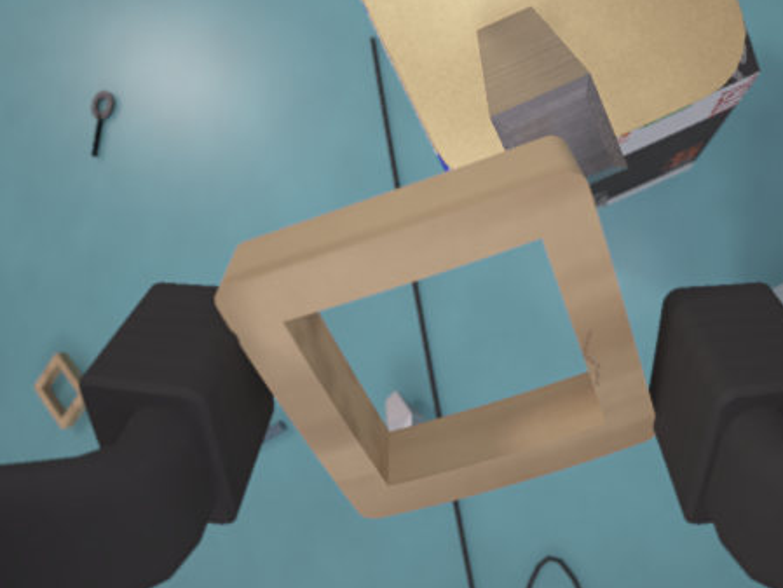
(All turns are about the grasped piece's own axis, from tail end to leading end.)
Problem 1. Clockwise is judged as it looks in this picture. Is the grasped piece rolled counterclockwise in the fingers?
Yes
